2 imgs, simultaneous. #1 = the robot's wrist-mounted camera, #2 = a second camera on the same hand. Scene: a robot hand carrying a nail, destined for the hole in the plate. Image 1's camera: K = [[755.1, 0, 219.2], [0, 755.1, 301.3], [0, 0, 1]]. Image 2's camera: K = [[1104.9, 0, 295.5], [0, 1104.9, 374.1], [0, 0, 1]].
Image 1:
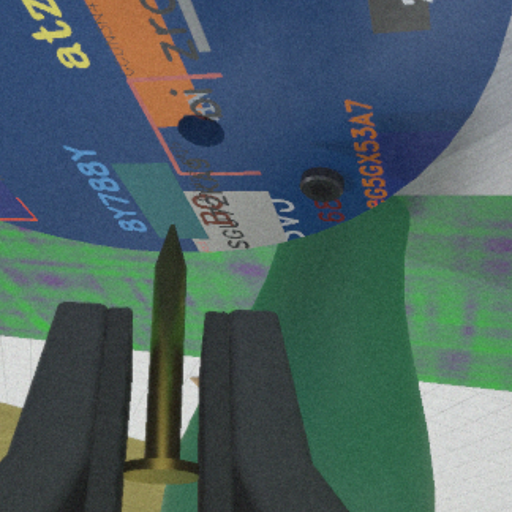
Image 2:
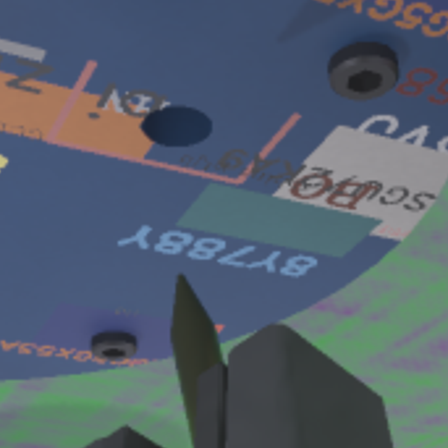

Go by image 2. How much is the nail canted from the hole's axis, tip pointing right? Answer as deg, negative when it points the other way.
-9

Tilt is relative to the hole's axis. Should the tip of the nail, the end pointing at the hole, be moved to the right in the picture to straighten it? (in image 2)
Yes

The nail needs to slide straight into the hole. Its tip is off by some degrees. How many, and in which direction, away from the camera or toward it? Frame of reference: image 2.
7 degrees, away from the camera.

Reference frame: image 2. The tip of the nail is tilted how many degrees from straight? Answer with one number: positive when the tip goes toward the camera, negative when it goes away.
-7°

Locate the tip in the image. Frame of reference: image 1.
[172, 225]

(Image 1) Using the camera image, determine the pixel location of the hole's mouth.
[201, 131]

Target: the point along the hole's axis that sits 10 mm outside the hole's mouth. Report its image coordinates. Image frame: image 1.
[180, 203]

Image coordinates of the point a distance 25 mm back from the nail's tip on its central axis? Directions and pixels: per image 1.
[162, 457]

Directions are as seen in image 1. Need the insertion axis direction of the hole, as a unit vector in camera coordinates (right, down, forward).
[0.21, -0.88, 0.42]

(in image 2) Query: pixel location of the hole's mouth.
[177, 127]

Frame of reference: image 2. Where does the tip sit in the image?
[180, 275]

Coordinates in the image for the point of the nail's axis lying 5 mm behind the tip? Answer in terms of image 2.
[192, 331]

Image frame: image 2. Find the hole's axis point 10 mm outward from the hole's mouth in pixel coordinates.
[181, 240]

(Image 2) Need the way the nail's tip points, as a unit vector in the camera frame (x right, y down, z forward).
[-0.23, -0.86, 0.46]

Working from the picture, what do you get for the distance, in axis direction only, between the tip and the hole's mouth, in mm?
12.9 mm

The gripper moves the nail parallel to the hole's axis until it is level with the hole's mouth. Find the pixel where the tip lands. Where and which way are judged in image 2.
[175, 128]

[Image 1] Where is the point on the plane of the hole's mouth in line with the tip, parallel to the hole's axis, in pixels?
[199, 130]

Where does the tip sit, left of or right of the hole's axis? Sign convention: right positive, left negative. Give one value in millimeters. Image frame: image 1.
-0.2

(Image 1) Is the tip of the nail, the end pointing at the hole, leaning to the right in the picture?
No
